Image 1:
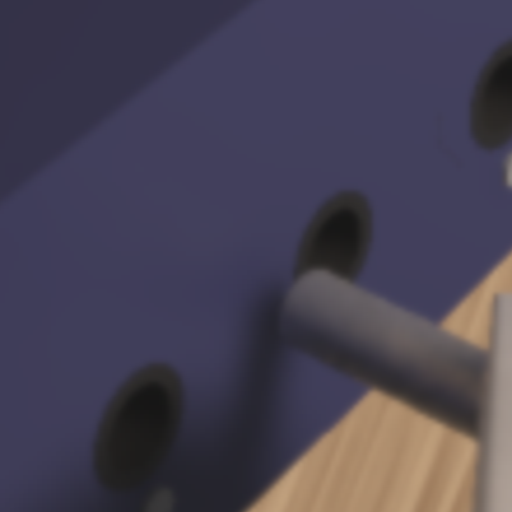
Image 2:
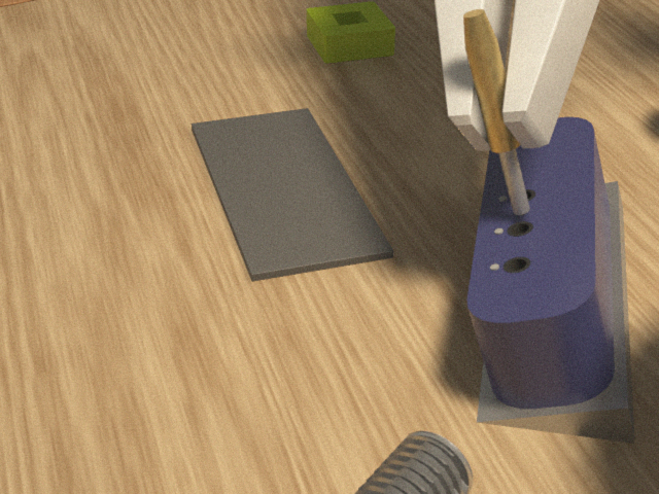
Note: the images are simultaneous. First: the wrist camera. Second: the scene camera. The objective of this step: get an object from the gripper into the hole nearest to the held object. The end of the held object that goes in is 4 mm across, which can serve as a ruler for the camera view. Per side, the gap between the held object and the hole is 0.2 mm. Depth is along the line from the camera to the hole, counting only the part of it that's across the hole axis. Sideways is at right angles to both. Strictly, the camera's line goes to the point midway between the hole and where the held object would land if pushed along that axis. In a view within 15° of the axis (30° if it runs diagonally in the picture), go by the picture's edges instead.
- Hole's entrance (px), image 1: (333, 249)
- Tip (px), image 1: (297, 303)
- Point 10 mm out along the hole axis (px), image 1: (489, 314)
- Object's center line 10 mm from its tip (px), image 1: (449, 379)
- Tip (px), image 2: (522, 212)
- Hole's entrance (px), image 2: (520, 229)
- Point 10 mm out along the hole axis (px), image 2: (511, 193)
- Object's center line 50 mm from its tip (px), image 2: (474, 14)
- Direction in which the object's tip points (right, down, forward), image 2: [0.29, 0.85, 0.44]
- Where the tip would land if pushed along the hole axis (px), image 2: (523, 218)
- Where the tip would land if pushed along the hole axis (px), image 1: (274, 293)
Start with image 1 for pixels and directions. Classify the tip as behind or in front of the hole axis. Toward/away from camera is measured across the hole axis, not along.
In front
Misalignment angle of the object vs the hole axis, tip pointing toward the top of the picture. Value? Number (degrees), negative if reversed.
3
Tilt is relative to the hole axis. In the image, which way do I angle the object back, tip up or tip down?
Tip down
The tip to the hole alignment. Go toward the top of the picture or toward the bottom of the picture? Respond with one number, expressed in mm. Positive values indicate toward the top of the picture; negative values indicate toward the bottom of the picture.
3.1
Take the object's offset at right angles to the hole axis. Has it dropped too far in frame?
Yes
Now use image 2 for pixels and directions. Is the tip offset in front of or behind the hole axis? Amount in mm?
Behind, 4.5 mm
